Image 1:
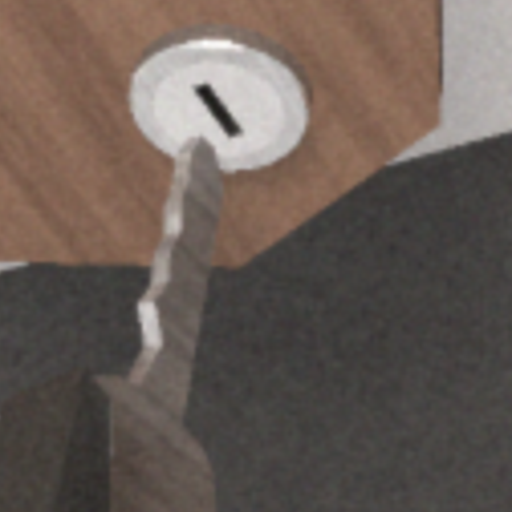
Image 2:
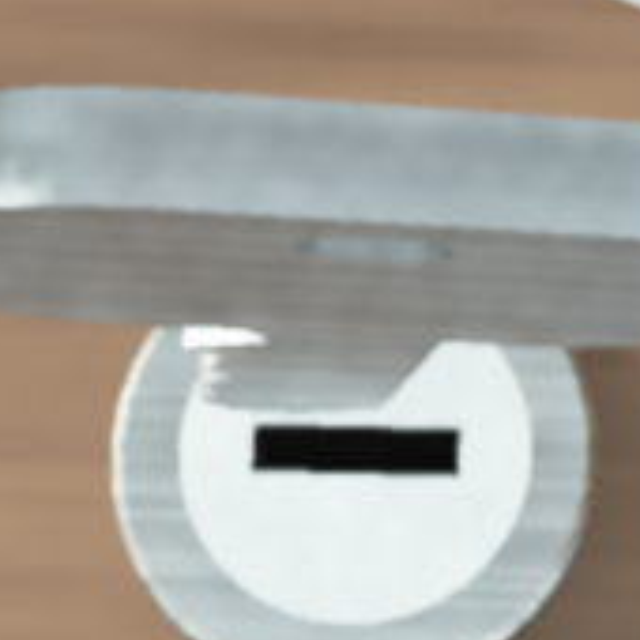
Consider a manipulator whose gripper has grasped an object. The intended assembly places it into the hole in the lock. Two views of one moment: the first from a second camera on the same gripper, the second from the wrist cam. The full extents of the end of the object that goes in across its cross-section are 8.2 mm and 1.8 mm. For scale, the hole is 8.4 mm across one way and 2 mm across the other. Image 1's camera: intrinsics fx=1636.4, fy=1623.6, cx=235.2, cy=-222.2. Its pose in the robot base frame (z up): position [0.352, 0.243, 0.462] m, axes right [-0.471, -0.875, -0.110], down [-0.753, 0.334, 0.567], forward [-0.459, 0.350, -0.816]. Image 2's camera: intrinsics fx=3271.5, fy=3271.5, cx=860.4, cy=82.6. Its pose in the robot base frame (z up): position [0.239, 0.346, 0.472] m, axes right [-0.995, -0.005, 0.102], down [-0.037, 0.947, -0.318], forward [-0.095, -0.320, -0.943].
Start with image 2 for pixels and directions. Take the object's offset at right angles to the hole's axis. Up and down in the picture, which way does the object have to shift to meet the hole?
Down

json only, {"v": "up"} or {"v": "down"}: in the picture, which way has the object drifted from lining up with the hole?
{"v": "up"}

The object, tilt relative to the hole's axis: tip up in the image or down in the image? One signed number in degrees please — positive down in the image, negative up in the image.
-6.9

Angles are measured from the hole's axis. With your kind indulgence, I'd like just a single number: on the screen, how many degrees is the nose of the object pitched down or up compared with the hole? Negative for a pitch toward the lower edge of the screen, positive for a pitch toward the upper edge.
+6.9°

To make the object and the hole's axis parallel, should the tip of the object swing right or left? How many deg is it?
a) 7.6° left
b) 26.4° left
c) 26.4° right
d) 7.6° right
d

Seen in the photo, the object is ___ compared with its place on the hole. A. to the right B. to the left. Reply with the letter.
B

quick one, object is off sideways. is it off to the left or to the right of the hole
to the left

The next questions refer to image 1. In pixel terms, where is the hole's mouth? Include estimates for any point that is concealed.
(218, 110)

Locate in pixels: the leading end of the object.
(201, 143)

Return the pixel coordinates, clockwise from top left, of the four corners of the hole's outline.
(191, 87), (208, 82), (245, 133), (228, 138)

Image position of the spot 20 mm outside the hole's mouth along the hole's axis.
(194, 260)

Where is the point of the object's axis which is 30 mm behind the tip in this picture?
(146, 428)

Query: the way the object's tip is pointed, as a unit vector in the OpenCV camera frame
[0.15, -0.70, 0.70]

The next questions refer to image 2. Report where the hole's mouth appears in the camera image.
(356, 450)

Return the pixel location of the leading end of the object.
(268, 388)

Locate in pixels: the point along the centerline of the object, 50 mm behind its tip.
(392, 168)

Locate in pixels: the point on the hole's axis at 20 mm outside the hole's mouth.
(331, 328)

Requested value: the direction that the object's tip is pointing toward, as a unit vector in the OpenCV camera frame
[-0.23, 0.19, 0.95]

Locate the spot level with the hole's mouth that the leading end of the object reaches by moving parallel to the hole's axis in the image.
(281, 431)

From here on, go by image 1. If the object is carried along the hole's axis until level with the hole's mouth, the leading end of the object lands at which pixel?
(210, 89)
